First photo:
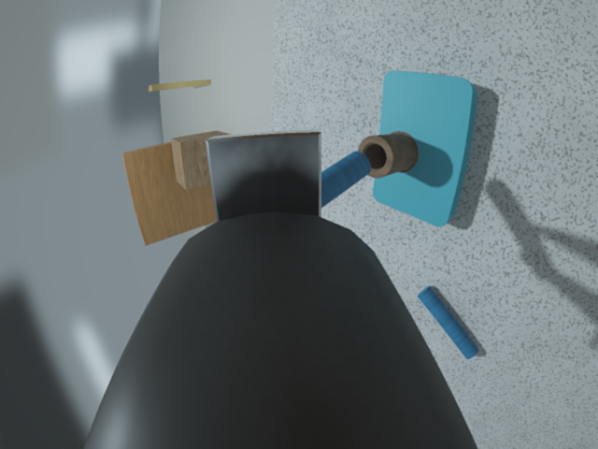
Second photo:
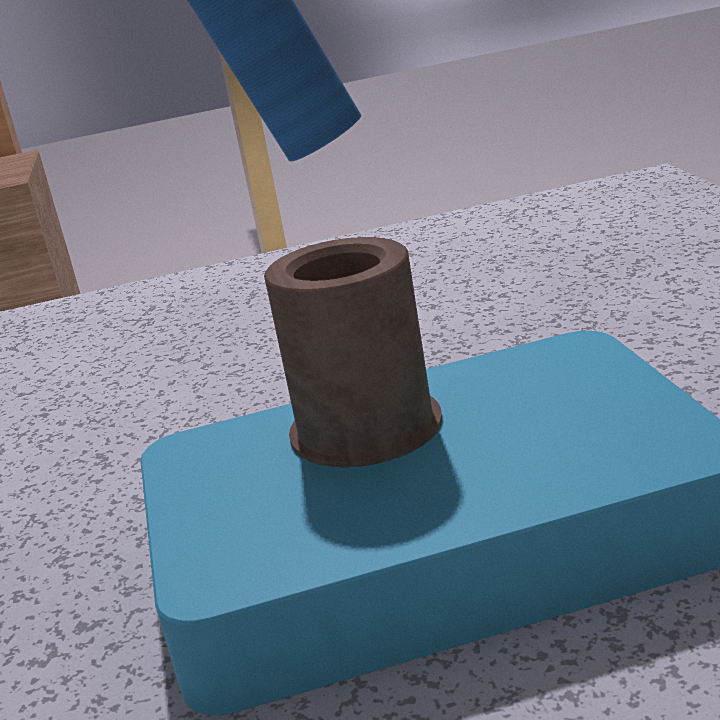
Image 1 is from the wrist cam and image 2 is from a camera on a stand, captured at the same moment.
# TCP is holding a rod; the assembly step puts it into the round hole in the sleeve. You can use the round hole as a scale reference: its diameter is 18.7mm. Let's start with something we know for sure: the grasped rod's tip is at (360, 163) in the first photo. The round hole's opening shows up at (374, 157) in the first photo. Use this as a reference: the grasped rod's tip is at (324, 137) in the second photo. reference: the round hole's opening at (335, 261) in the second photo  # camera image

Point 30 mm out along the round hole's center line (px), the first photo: (348, 162)
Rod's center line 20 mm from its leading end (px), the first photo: (337, 178)
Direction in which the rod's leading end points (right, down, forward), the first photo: [0.77, -0.55, 0.31]
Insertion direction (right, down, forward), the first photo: [0.76, -0.29, 0.59]
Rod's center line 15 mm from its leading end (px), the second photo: (283, 69)
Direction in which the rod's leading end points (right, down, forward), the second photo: [0.52, 0.79, 0.34]
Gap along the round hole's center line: 27.8 mm
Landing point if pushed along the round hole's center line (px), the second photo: (348, 270)
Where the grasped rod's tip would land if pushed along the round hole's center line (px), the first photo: (383, 158)

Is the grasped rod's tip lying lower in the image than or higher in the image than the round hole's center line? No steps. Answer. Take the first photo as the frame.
Lower

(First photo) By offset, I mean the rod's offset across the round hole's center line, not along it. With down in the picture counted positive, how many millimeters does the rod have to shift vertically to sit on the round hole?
-2.0 mm

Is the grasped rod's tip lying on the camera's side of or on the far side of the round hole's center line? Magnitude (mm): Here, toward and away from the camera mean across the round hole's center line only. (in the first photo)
7.5 mm to the camera's side

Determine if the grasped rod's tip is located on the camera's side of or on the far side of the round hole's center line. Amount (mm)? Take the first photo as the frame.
7.5 mm to the camera's side

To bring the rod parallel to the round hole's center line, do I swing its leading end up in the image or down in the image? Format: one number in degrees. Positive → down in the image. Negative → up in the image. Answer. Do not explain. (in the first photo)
+17

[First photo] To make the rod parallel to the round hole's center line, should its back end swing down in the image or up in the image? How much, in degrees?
17° up

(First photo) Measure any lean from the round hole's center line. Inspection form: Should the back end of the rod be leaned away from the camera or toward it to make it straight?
The back end should be leaned 14° toward the camera.

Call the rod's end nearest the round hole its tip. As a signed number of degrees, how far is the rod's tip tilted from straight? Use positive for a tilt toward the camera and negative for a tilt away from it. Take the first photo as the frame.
+14°
